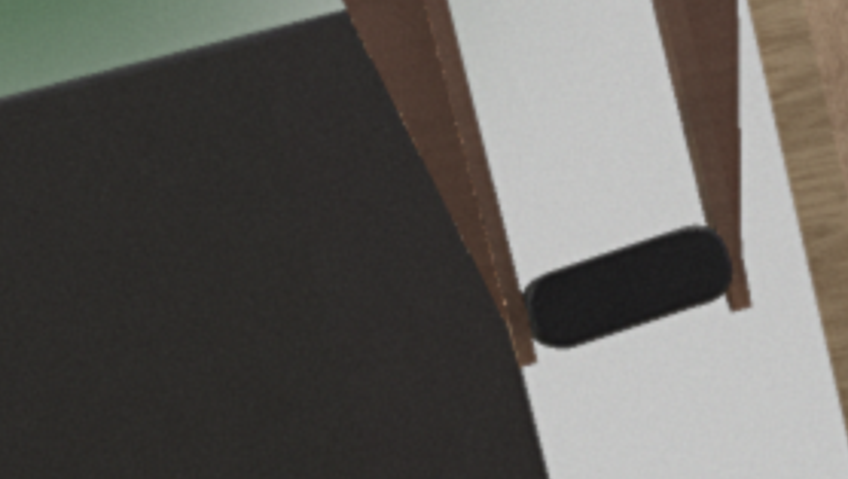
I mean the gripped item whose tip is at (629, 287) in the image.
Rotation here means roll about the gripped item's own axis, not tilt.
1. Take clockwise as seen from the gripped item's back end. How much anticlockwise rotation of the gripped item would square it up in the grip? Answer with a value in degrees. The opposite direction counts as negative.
4
